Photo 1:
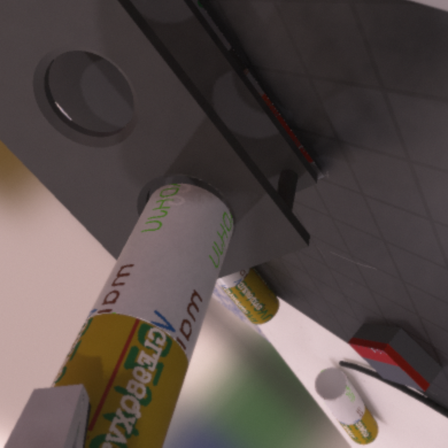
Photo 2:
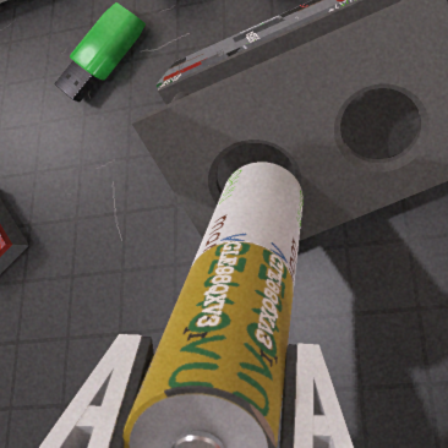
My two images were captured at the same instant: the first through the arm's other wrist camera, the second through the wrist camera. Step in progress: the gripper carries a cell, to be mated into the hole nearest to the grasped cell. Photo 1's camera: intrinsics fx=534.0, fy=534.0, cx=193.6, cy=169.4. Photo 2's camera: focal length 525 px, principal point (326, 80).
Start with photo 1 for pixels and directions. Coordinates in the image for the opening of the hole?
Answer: (185, 215)

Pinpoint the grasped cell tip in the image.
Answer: (190, 217)

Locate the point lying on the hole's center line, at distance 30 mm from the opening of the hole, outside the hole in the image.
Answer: (145, 311)

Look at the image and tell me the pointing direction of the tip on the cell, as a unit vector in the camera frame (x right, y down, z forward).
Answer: [0.28, -0.61, 0.74]

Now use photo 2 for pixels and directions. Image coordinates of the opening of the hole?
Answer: (255, 182)

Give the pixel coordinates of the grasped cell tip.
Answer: (263, 197)

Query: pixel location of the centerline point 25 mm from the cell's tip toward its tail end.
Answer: (249, 254)

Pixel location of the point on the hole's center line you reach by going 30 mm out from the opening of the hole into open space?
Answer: (242, 251)

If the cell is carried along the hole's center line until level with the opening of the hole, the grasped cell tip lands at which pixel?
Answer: (264, 191)

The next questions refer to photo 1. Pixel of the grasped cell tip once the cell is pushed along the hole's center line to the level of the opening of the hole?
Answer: (194, 207)

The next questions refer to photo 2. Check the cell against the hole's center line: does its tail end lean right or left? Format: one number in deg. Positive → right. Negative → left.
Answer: -3.3

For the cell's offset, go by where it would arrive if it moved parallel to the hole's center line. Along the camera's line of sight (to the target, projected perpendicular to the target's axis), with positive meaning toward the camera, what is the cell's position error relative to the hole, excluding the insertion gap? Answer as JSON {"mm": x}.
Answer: {"mm": -2.3}

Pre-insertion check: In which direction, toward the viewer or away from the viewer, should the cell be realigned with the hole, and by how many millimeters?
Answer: Toward the viewer, 2.3 mm

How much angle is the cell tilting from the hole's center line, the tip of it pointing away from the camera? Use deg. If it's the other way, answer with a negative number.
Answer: +1.8

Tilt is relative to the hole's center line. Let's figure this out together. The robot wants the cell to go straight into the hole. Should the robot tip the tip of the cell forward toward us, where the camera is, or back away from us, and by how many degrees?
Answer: Forward toward us, 1.8 degrees.
